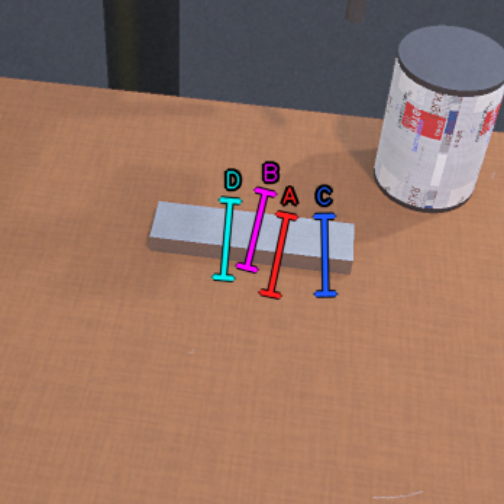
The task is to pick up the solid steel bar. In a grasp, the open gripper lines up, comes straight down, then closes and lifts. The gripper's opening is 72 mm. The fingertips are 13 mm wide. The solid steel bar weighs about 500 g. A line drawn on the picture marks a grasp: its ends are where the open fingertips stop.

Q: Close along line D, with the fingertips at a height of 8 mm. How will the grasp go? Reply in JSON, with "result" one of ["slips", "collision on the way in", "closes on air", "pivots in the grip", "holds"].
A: {"result": "holds"}
